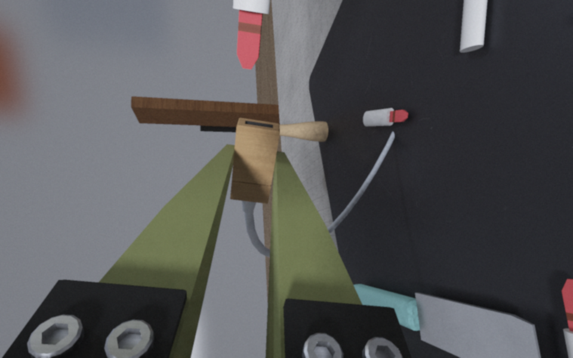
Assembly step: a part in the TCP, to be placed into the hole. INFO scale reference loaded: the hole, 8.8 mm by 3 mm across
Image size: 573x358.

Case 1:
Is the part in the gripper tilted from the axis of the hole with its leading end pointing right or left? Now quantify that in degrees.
right, 1.6°
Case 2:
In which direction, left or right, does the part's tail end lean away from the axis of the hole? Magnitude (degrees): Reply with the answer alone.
left, 1.6°
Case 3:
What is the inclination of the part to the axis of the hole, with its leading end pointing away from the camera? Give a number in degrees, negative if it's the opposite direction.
-1.7
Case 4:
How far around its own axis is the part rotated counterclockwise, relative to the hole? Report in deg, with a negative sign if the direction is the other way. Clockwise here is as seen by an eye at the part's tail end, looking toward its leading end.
-6.0
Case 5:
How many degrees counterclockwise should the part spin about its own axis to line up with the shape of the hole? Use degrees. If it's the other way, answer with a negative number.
6.0
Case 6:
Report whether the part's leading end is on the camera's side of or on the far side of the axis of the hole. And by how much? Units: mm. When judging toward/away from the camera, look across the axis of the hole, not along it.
far side, 26.2 mm
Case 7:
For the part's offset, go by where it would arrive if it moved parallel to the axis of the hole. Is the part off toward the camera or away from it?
away
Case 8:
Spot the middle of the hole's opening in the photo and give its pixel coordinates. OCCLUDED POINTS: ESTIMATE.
(259, 124)
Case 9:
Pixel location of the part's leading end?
(247, 68)
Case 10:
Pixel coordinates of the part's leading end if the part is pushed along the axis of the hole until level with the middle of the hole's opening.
(244, 97)
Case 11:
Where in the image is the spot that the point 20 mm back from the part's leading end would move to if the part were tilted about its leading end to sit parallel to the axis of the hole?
(253, 6)
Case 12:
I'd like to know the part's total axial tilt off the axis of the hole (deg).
2.4°
